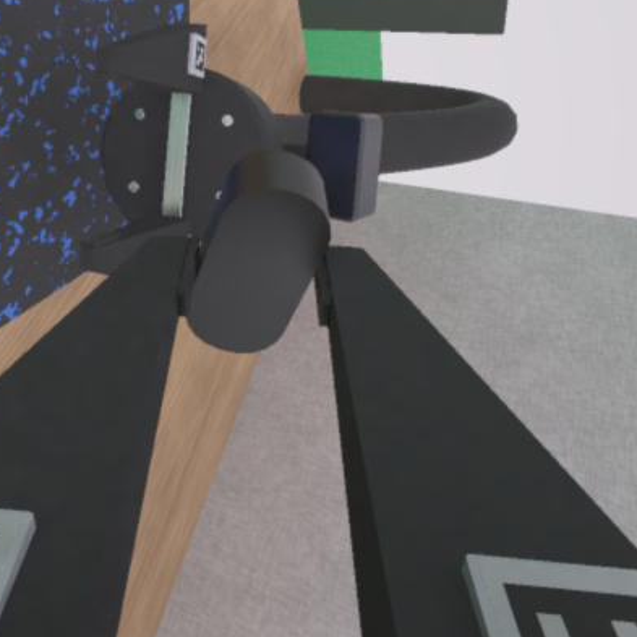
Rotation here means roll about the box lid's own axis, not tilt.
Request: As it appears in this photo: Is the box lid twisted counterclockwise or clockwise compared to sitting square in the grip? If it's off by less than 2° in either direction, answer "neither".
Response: clockwise
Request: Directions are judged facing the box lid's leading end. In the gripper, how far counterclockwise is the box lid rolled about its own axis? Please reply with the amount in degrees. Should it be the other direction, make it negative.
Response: 17.8
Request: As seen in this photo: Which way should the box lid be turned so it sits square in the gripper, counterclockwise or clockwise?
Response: counterclockwise
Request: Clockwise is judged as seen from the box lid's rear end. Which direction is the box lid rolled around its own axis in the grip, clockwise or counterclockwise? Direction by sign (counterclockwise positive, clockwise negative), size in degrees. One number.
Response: -17.8
